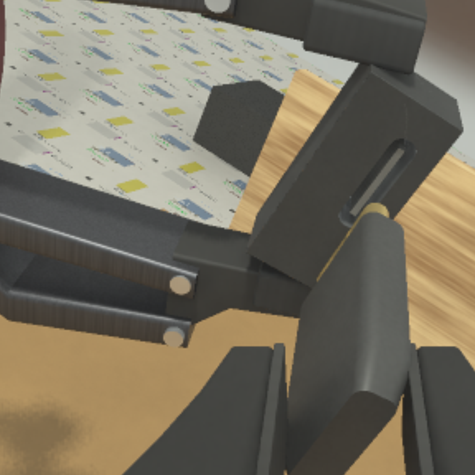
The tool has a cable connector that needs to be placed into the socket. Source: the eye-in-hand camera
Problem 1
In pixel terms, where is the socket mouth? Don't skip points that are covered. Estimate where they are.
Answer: (376, 184)
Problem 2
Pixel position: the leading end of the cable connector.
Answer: (352, 247)
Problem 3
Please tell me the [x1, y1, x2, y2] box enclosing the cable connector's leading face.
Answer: [314, 198, 392, 292]
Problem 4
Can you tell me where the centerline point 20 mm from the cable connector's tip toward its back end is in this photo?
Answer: (348, 312)
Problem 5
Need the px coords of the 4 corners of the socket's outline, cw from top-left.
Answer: (397, 134), (421, 148), (356, 231), (334, 218)
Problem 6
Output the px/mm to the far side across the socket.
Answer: 4.7
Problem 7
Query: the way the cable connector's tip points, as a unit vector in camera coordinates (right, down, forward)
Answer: [0.04, -0.52, 0.85]
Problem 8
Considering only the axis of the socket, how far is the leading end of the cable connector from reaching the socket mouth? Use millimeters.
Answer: 11.2 mm
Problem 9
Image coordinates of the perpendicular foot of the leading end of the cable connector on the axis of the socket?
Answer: (375, 213)
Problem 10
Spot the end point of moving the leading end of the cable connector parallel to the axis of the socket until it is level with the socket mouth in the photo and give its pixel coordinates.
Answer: (354, 217)
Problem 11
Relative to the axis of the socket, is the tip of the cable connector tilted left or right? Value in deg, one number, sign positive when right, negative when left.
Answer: 0
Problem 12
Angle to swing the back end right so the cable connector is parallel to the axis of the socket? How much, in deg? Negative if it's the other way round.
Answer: 0
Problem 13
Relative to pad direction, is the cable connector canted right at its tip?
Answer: yes
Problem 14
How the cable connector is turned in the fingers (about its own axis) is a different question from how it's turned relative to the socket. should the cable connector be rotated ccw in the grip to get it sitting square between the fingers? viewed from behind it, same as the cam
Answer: yes
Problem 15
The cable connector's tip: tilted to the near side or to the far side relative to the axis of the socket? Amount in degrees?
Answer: 1° to the far side
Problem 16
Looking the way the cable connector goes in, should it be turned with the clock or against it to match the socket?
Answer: With it
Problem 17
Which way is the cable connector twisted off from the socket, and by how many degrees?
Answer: Counterclockwise, 3°
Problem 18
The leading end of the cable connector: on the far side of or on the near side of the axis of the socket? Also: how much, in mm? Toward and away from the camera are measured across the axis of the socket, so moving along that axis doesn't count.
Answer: 7.3 mm to the far side
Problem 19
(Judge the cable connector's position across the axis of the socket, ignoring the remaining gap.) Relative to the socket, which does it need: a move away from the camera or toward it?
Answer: toward
